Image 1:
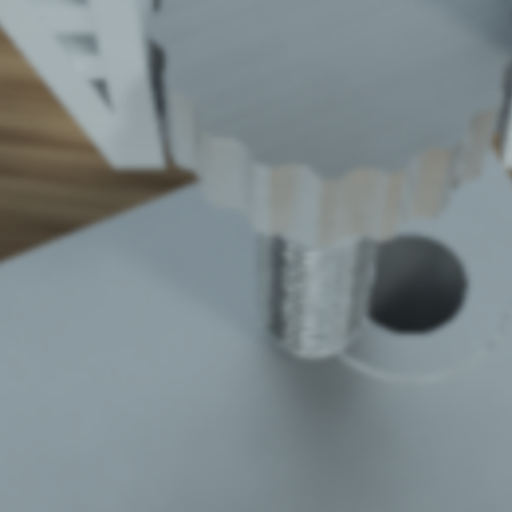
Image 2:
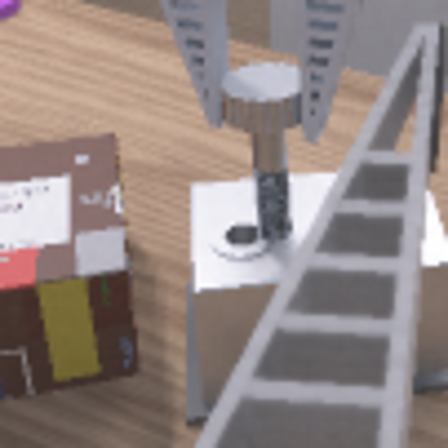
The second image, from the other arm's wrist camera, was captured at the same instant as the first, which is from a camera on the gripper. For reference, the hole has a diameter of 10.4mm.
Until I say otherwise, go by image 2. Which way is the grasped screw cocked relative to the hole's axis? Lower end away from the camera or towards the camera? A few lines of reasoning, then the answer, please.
If it were straight, the grasped screw would be seen about 50° from end-on
It's seen about 56° from end-on
Its top leans 56 - 50 = 6° away from the camera, so its lower end points towards the camera
Answer: towards
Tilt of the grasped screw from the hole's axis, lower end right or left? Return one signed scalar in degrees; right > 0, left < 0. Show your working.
Lower end at [275, 233]
30 mm back along its center line: [269, 142]
If it were straight, that would be at [272, 147]
The difference has a component of 2.7 px left
At about 3.69 px/mm, that's 2.7 / 3.69 = 0.7 mm
Its top leans asin(0.7 / 30) = 1° that way, so its lower end points right
Answer: 1
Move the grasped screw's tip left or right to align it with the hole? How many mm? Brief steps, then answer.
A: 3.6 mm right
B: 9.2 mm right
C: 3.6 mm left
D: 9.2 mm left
Lower end at [275, 233], hole at [243, 234]
Gap along the axis ≈ 0.6 mm
Pushed straight in, it lands at [275, 234]
Its miss has a component of 32.5 px right
Scale that way ≈ 3.53 px/mm
Offset = 32.5 / 3.53 = 9.2 mm
Answer: D
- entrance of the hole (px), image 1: [410, 284]
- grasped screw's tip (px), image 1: [312, 308]
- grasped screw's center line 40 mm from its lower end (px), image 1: [330, 82]
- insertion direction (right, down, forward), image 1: [0.02, 0.50, 0.86]
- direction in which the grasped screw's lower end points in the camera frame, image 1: [-0.04, 0.43, 0.90]
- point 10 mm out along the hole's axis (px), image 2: [241, 207]
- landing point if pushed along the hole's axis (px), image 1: [312, 311]
